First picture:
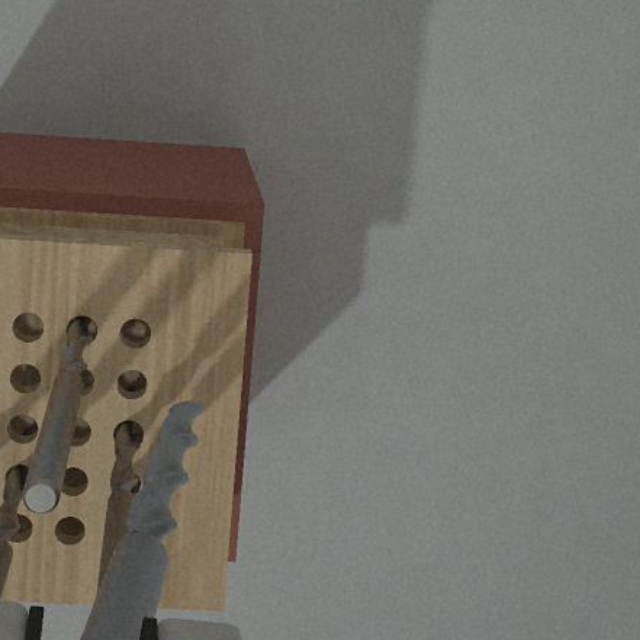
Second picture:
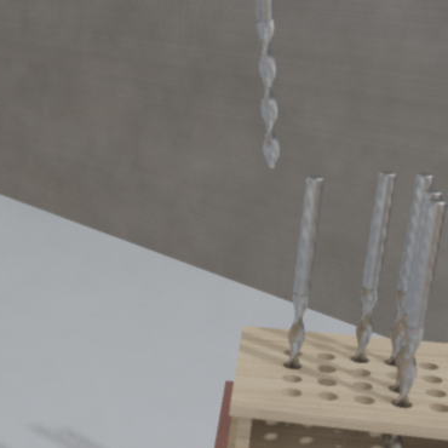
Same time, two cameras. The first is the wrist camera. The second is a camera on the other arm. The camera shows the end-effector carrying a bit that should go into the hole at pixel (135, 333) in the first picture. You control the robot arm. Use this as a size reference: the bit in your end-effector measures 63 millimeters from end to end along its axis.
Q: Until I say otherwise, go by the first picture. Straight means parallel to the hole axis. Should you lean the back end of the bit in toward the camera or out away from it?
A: away
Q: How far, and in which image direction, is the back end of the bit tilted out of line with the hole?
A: 6° to the left
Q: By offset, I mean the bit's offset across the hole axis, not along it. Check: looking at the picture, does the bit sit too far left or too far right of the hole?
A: Too far right
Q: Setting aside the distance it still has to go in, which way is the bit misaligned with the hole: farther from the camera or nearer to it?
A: Nearer
